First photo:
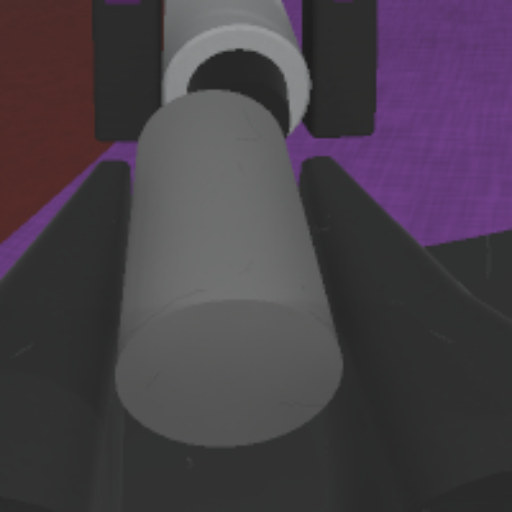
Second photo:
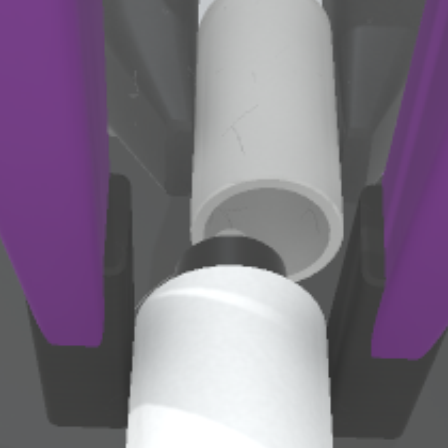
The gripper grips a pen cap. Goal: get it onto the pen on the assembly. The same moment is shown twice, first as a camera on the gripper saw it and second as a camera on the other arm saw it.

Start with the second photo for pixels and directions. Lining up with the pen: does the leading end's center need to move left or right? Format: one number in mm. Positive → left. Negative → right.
4

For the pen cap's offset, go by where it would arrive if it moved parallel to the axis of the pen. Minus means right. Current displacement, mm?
-4 mm

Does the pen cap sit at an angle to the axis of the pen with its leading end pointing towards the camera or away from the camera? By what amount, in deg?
Away, 2°

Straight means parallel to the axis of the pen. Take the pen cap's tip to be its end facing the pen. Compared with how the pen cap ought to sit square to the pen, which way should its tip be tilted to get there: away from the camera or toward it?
Toward it
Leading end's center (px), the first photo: (211, 155)
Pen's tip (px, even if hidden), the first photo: (245, 146)
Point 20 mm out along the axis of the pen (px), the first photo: (260, 240)
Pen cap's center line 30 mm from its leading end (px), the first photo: (224, 312)
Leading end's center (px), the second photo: (266, 235)
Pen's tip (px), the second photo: (230, 242)
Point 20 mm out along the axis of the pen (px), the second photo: (231, 136)
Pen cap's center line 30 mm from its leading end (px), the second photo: (264, 79)
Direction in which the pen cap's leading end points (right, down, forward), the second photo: [-0.02, 0.80, -0.59]
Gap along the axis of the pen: 2 mm
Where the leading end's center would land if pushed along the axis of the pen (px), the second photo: (267, 245)
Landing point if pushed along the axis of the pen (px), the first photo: (210, 148)
